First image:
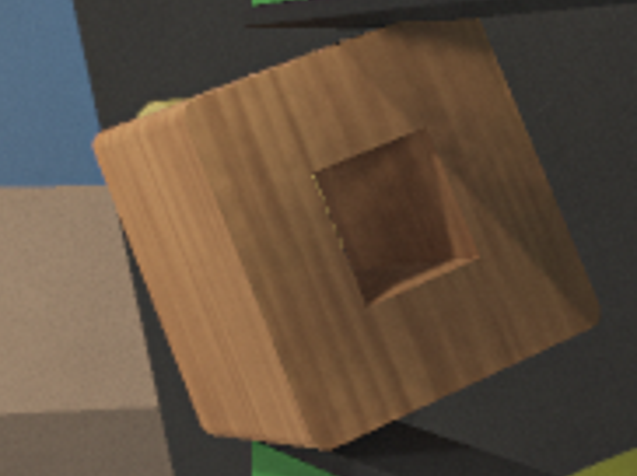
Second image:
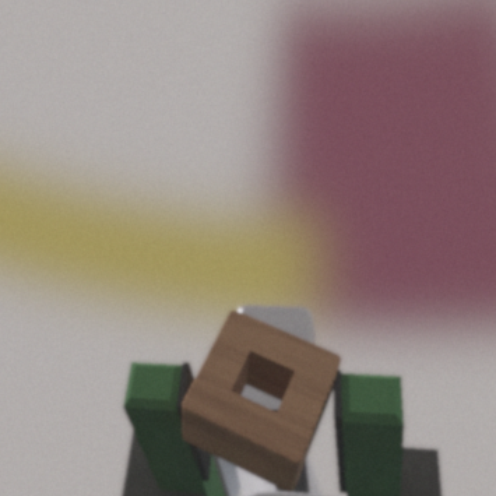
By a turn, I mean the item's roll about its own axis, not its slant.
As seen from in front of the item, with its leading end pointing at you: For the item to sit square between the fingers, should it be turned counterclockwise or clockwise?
Counterclockwise

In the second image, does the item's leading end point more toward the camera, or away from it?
Toward

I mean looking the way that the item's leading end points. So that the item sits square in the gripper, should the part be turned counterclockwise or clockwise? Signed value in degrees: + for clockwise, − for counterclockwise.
19
